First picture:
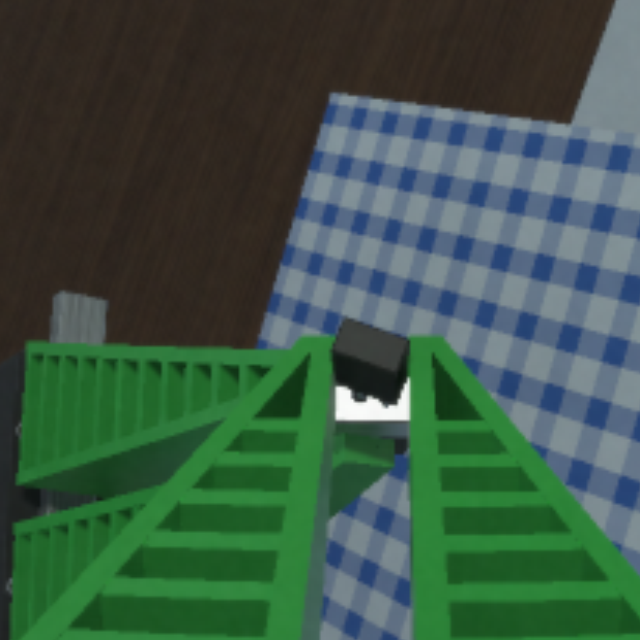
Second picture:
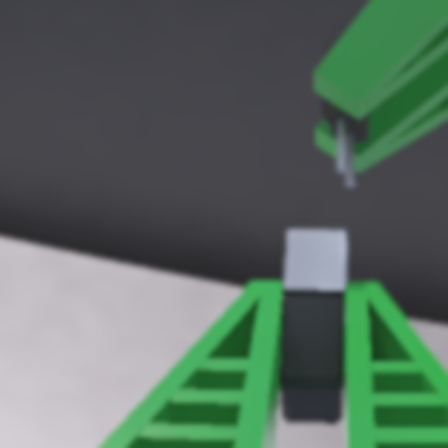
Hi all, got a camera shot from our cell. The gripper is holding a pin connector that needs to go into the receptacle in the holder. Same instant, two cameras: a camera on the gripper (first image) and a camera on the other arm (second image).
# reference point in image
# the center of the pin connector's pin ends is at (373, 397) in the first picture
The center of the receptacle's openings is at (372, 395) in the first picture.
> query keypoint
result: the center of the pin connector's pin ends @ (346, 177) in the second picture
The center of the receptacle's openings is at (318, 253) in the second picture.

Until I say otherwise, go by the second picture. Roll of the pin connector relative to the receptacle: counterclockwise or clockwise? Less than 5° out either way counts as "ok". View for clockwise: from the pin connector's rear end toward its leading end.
Clockwise
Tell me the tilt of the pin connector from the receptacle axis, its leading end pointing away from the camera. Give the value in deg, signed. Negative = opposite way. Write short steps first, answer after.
Leading end at (346, 177)
10 mm back along its center line: (346, 122)
If it were straight, that would be at (347, 124)
The difference has a component of 1.5 px closer to the camera
At about 4.46 px/mm, that's 1.5 / 4.46 = 0.3 mm
Its rear end leans asin(0.3 / 10) = 2° that way, so its leading end points farther from the camera
So: +2
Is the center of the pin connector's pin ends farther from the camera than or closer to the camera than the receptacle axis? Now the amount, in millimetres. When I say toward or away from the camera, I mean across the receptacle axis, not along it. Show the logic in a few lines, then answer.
The second picture: leading end at (346, 177), receptacle at (318, 253)
The first picture: leading end at (373, 397), receptacle at (372, 395)
Let g be the gap along the axis, d the offset away from the second picture's camera, and s the offset to the right in the second picture
s ≈ 3.5 mm
In the second picture it looks 11.0 mm out along the axis: 0.82 g - 0.58 d + 0.01 s = 11.0
In the first picture it looks 0.1 mm across the axis (right is positive): 0.99 d + 0.11 s = 0.1
Solving: g = 13.2 mm, d = -0.3 mm
So: 0.3 mm closer
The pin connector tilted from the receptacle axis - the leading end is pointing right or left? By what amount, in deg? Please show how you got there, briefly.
Leading end at (346, 177)
10 mm back along its center line: (346, 122)
If it were straight, that would be at (347, 124)
The difference has a component of 1.8 px left
At about 6.79 px/mm, that's 1.8 / 6.79 = 0.3 mm
Its rear end leans asin(0.3 / 10) = 2° that way, so its leading end points right
So: 2° right
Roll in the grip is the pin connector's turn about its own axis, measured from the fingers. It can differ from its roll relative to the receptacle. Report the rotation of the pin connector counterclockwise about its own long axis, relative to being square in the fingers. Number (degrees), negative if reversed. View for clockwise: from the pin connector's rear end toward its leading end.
-20
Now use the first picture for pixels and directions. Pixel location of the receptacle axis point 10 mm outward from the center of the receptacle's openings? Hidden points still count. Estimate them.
(374, 377)
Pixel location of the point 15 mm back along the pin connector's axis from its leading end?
(371, 366)
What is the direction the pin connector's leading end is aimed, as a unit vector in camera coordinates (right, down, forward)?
[-0.03, 0.47, 0.88]
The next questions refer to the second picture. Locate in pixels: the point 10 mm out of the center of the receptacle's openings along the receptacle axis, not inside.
(320, 195)
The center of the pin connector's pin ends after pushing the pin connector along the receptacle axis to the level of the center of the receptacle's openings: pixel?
(343, 253)
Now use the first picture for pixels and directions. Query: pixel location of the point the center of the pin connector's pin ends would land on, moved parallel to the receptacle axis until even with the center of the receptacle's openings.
(371, 419)
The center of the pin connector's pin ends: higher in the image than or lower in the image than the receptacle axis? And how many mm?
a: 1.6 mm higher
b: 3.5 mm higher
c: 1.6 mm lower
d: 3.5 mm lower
d
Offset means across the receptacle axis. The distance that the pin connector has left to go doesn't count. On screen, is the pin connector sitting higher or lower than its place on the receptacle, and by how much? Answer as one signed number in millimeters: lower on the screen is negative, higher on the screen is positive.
-3.5 mm
